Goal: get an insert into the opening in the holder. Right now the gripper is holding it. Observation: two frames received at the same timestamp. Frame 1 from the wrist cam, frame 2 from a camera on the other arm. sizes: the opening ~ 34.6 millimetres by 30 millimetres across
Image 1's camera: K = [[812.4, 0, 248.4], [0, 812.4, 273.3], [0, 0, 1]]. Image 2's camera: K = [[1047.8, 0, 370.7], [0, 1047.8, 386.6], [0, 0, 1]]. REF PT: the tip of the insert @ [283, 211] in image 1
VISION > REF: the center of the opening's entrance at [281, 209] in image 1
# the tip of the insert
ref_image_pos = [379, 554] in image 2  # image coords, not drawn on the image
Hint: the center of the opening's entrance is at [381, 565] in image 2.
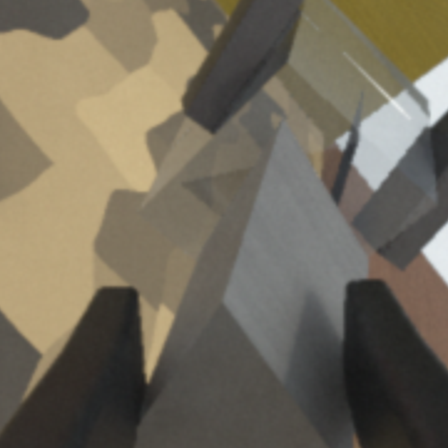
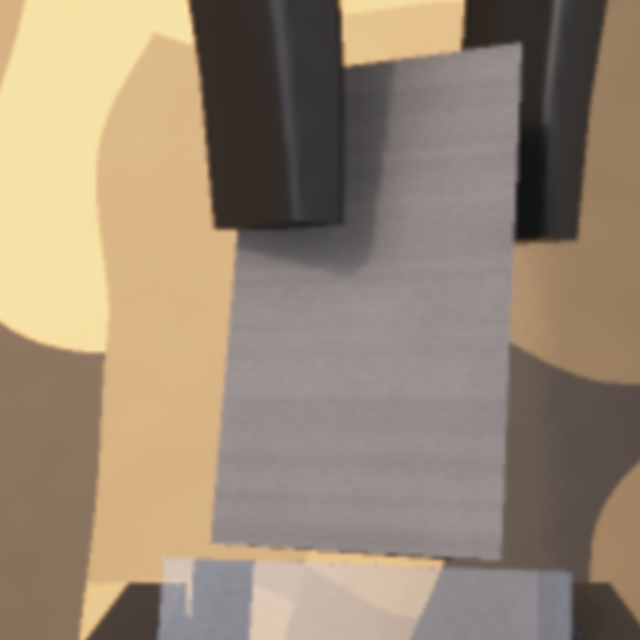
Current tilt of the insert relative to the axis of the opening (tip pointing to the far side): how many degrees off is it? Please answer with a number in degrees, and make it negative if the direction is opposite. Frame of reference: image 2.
0
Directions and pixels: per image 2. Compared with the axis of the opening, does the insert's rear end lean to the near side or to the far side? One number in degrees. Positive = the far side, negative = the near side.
0
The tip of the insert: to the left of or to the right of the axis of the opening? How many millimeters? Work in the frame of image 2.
left, 0.3 mm
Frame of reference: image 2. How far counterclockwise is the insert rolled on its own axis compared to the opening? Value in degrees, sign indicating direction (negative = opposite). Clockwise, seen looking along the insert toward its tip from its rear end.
44
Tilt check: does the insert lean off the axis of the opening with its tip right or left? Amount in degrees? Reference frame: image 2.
left, 1°
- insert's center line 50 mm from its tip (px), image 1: [235, 392]
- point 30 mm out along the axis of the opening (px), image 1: [260, 305]
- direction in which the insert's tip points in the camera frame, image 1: [0.17, -0.56, 0.81]
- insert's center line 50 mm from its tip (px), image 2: [404, 133]
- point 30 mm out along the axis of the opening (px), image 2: [390, 306]
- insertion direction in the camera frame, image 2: [-0.04, 0.98, -0.17]
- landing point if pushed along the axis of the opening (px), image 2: [379, 565]
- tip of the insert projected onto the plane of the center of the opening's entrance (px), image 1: [284, 208]
